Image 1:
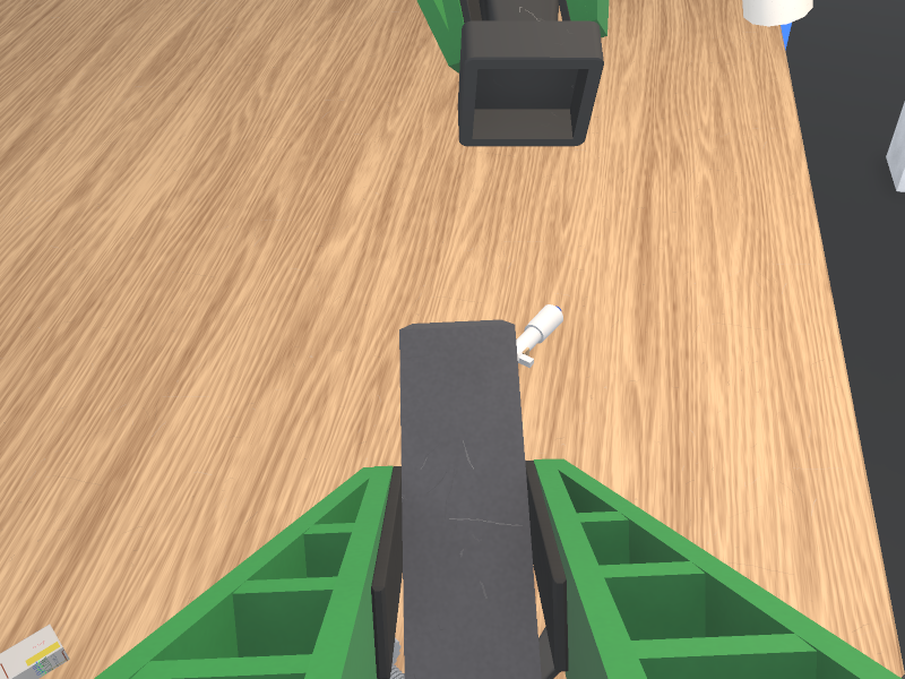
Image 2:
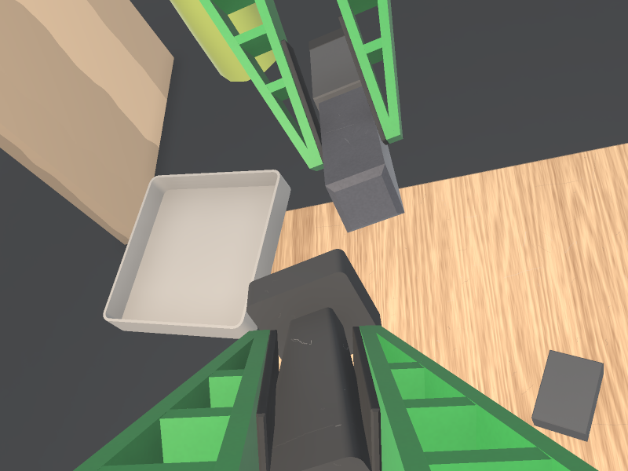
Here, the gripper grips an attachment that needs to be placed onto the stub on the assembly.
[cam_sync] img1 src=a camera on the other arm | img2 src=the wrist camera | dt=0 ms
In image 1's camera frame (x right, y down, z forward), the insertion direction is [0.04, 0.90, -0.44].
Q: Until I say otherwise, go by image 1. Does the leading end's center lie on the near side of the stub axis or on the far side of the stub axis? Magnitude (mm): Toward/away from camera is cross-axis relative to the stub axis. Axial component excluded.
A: near side, 6.1 mm
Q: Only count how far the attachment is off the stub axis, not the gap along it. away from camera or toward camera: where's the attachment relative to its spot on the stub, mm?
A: toward camera, 6.1 mm
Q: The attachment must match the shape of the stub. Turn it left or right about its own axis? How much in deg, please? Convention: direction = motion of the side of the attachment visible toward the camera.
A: left, 3 degrees
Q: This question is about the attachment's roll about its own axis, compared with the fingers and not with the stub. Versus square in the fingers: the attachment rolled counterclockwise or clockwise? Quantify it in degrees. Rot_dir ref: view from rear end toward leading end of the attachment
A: counterclockwise, 24 degrees
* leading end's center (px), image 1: [527, 105]
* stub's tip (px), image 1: [457, 341]
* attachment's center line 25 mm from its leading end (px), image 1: [520, 4]
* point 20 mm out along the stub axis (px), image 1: [453, 240]
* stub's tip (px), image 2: [366, 203]
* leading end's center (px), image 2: [315, 300]
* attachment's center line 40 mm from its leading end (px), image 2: [319, 440]
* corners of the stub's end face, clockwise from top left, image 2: [334, 192], [381, 175], [397, 213], [351, 229]
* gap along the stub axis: 43.8 mm
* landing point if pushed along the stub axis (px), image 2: [311, 201]
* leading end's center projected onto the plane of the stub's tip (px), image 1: [547, 318]
